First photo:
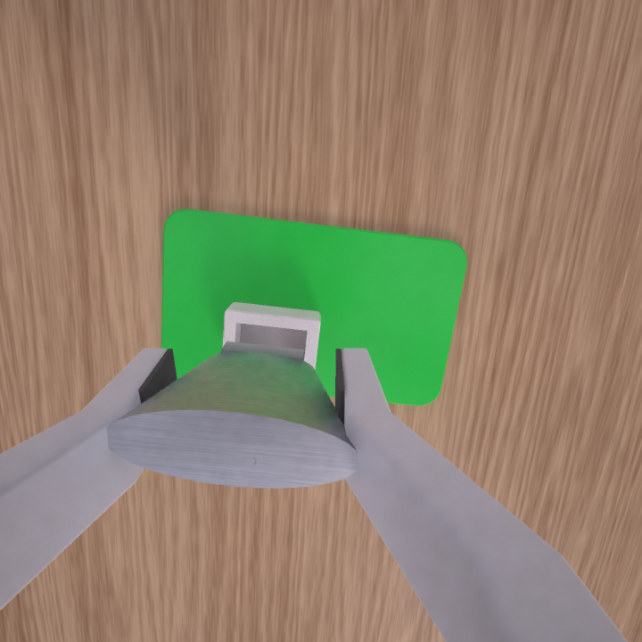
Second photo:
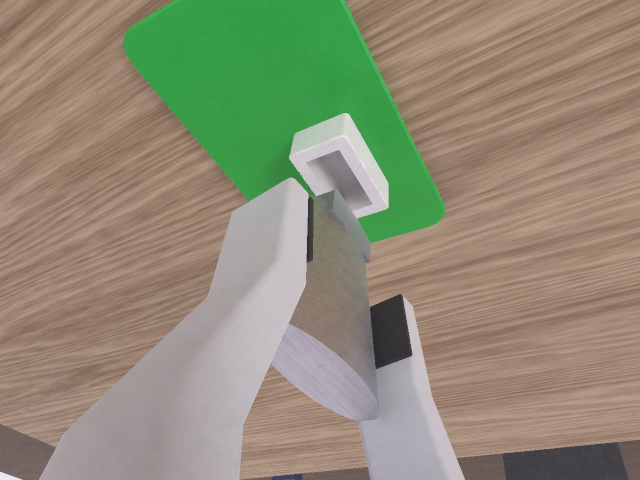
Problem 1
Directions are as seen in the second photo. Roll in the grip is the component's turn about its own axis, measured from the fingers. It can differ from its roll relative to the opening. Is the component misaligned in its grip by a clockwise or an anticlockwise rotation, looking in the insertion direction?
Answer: Clockwise
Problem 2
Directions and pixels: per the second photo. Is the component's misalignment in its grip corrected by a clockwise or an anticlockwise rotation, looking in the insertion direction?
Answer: Anticlockwise
